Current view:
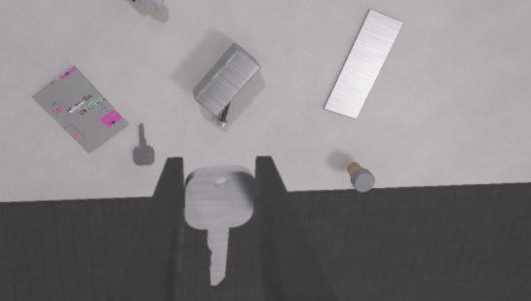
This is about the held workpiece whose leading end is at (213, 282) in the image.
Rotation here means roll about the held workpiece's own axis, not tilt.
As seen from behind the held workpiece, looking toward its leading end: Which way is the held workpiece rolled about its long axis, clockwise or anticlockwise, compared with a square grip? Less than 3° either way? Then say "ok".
anticlockwise
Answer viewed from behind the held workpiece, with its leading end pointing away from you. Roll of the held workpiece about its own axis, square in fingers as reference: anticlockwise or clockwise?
anticlockwise
